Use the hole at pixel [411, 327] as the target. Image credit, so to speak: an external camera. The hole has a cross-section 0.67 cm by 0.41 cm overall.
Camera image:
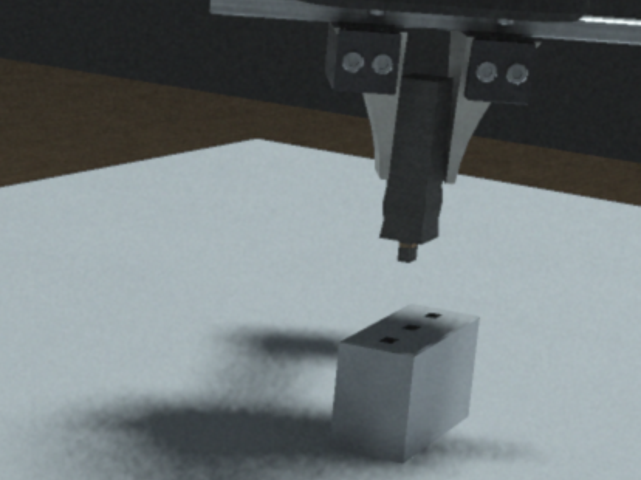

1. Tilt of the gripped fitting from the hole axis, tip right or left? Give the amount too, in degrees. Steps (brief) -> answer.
Tip at [406, 260]
50 mm back along its center line: [424, 84]
If it were straight, that would be at [425, 85]
The difference has a component of 0.2 px left
At about 3.64 px/mm, that's 0.2 / 3.64 = 0.1 mm
Its back end leans asin(0.1 / 50) = 0° that way
=> 0 deg

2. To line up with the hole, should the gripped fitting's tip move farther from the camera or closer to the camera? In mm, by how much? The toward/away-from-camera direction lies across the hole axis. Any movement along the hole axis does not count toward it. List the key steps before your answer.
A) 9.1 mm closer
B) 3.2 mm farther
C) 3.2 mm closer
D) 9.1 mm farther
Tip at [406, 260], hole at [411, 327]
Gap along the axis ≈ 21.6 mm
Pushed straight in, it lands at [399, 334]
Its miss has a component of 7.7 px closer to the camera
Scale that way ≈ 0.85 px/mm
Offset = 7.7 / 0.85 = 9.1 mm
=> D

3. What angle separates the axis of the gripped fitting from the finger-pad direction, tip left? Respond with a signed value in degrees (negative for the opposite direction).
0
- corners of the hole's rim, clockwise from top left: [400, 328], [408, 324], [422, 326], [414, 331]
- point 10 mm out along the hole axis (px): [415, 294]
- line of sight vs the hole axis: 76 deg
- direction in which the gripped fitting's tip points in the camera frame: [-0.07, 0.97, 0.24]
